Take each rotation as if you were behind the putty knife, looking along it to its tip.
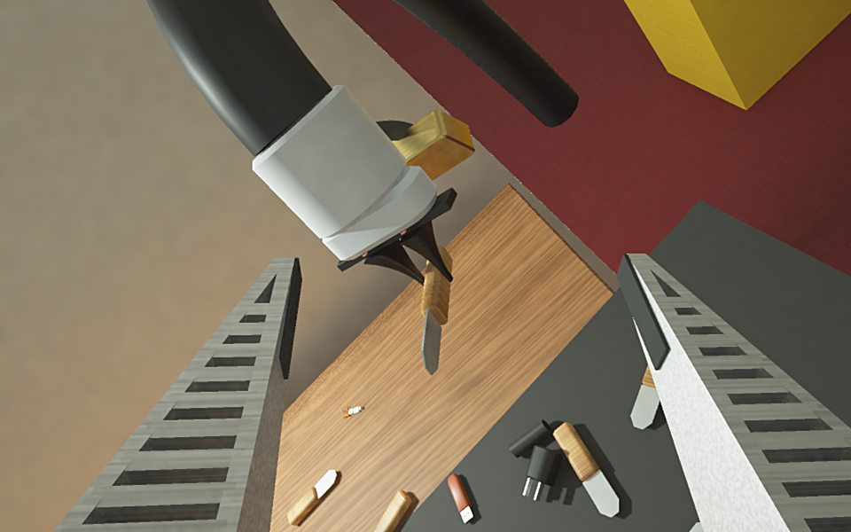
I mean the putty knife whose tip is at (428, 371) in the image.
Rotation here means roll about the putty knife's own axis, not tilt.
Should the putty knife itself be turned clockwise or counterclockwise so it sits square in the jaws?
Clockwise

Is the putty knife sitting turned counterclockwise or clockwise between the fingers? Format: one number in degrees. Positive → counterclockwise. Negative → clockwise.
16.9
